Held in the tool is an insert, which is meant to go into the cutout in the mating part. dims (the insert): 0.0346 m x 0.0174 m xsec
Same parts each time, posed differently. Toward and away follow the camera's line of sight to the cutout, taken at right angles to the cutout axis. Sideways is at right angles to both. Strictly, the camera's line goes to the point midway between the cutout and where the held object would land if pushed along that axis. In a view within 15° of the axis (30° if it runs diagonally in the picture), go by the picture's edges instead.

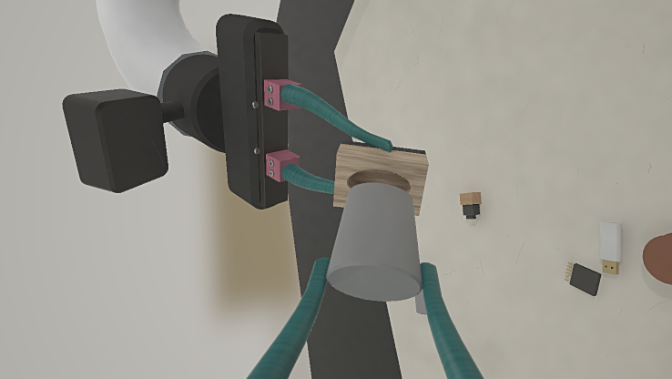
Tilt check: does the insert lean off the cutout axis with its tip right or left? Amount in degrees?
0°

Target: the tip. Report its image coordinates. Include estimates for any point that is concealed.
[380, 197]

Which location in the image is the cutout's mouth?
[379, 185]

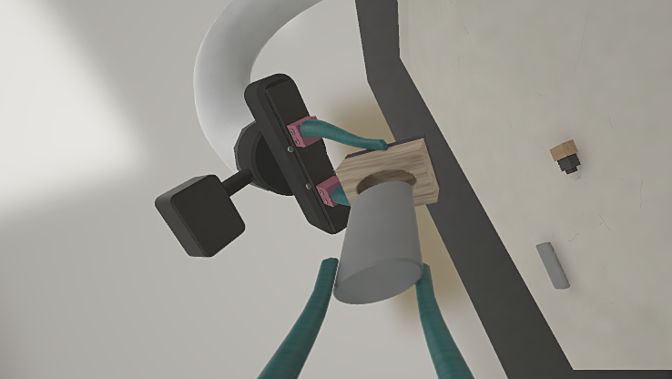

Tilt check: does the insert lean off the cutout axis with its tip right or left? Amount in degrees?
left, 9°

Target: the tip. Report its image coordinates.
[381, 198]

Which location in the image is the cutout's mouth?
[385, 186]

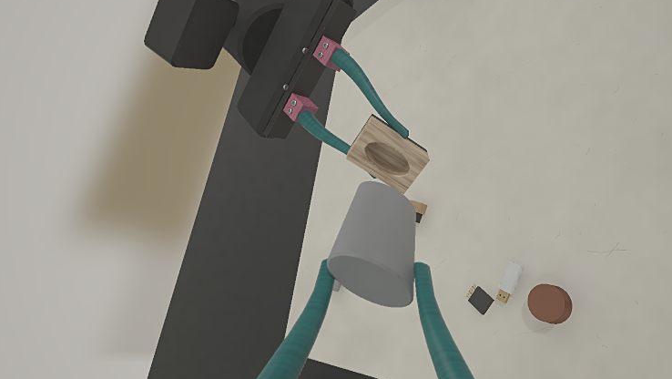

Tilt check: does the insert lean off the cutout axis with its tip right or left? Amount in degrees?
right, 5°

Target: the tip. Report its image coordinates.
[387, 201]

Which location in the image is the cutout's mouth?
[387, 159]

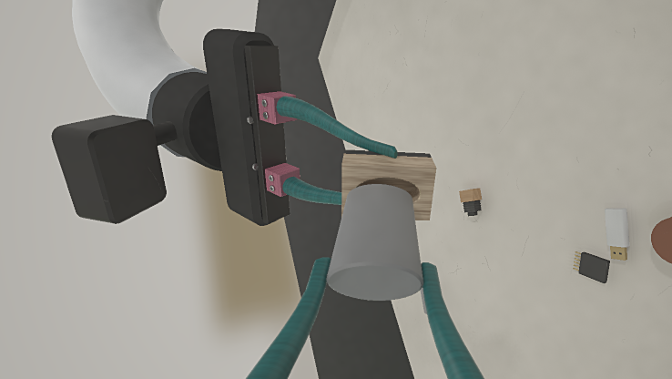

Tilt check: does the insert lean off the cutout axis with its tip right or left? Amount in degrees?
right, 3°

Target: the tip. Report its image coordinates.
[379, 198]

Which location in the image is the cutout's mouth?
[387, 193]

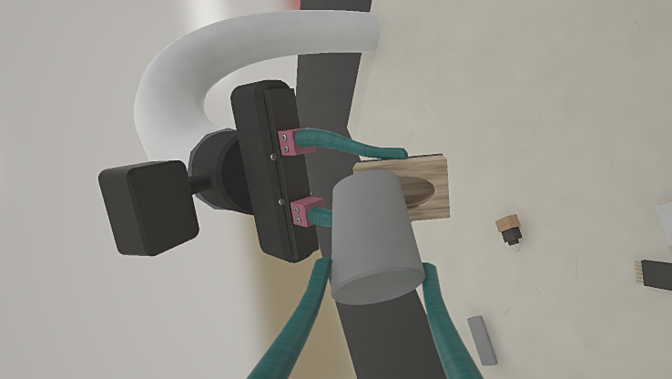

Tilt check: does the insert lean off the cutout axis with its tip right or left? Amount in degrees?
left, 8°

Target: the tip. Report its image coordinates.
[365, 184]

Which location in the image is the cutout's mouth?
[402, 193]

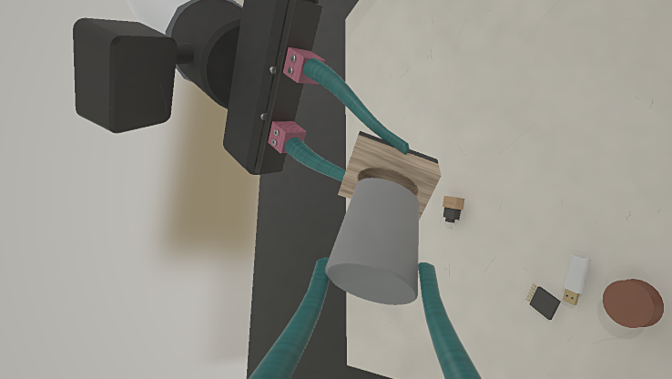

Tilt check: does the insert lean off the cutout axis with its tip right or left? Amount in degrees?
right, 3°

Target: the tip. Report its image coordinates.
[388, 194]

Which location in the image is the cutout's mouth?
[388, 185]

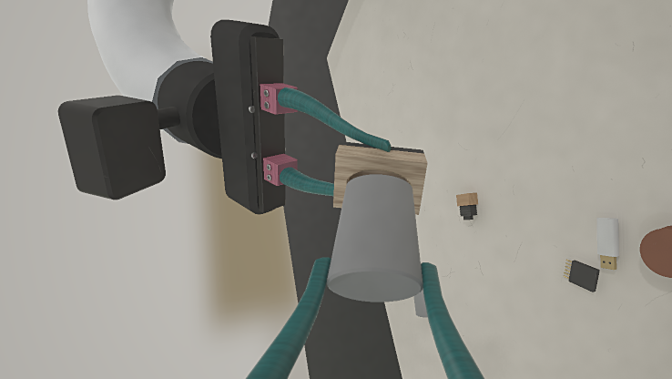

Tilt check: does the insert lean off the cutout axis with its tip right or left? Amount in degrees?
right, 1°

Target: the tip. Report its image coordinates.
[379, 188]

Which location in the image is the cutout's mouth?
[379, 185]

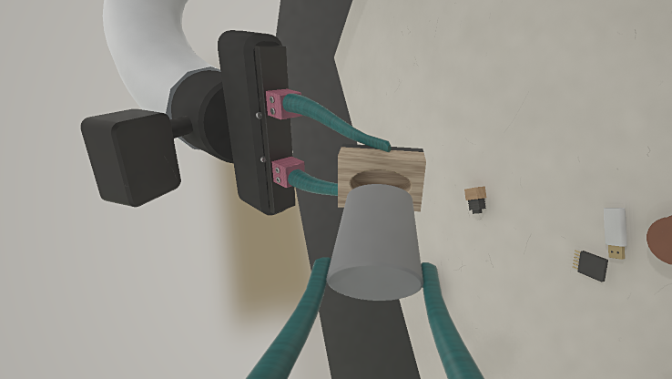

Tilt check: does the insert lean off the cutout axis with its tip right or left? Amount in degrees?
0°

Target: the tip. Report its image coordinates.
[379, 198]

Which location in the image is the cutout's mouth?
[380, 185]
